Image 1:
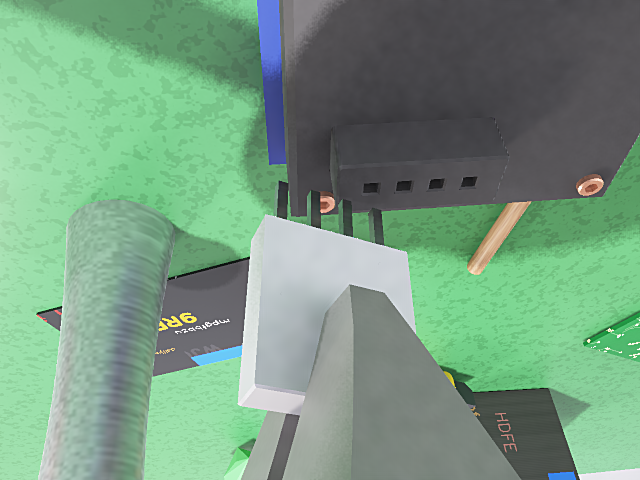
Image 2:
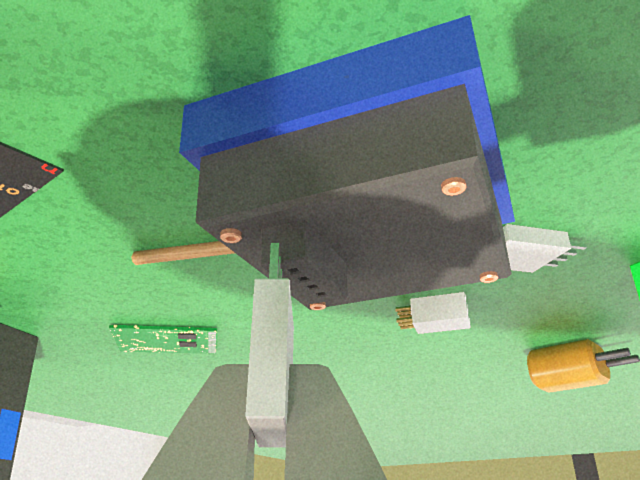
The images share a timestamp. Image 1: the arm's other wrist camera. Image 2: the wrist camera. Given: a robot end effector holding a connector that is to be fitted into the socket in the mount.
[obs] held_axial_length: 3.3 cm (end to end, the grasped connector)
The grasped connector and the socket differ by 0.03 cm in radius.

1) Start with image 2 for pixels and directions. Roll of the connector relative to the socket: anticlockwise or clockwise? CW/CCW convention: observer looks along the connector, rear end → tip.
clockwise
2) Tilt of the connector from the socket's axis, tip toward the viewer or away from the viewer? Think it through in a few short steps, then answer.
If it were straight, the connector would be seen about 66° from end-on
It's seen about 61° from end-on
Its rear end leans 66 - 61 = 5° toward the viewer, so its tip points away from the viewer
Final answer: away
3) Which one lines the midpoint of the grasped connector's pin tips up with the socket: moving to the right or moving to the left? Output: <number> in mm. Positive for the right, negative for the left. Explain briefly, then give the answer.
Tip at (277, 264), socket at (307, 283)
Gap along the axis ≈ 0.9 mm
Pushed straight in, it lands at (277, 260)
Its miss has a component of 29.6 px to the left
Scale that way ≈ 4.73 px/mm
Offset = 29.6 / 4.73 = 6.3 mm
Final answer: 6.3
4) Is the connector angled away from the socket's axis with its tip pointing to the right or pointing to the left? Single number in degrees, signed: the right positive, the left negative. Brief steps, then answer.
Tip at (277, 264)
30 mm back along its center line: (270, 415)
If it were straight, that would be at (276, 419)
The difference has a component of 4.9 px to the left
At about 5.72 px/mm, that's 4.9 / 5.72 = 0.9 mm
Its rear end leans asin(0.9 / 30) = 2° that way, so its tip points to the right
Final answer: 2
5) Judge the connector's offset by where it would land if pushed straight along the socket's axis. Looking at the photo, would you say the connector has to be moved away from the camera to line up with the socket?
Yes
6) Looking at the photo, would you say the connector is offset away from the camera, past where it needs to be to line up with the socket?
No
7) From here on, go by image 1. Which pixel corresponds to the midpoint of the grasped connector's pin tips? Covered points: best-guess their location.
(329, 198)
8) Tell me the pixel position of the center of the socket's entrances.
(420, 186)
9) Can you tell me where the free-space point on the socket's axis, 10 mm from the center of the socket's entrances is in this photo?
(434, 238)
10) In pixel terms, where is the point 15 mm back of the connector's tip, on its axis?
(330, 282)
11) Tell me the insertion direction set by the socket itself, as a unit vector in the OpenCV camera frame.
[-0.10, -0.80, 0.59]
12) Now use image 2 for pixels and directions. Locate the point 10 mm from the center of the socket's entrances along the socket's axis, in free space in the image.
(308, 327)
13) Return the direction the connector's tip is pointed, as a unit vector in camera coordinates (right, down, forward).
[0.00, -0.85, 0.53]
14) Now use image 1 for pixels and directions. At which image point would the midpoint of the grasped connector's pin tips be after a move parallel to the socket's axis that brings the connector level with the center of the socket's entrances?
(328, 194)
